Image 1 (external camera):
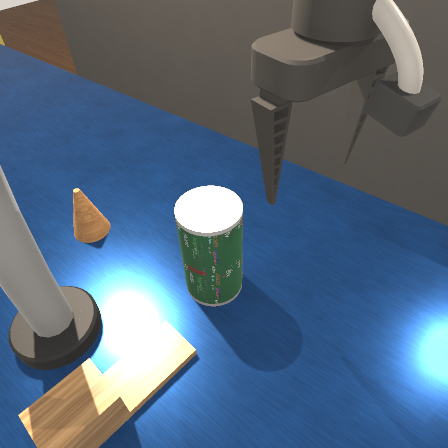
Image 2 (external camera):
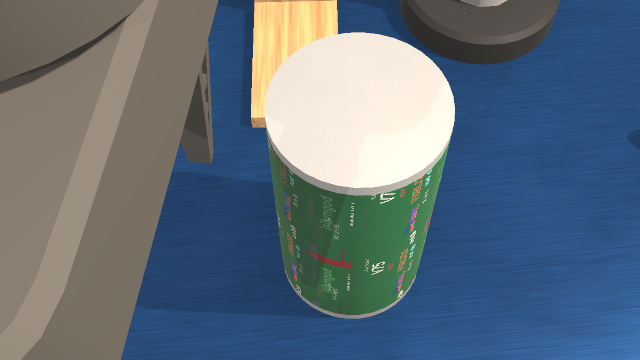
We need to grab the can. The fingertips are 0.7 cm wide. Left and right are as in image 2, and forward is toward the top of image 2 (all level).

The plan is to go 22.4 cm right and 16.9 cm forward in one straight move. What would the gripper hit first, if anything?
Nothing
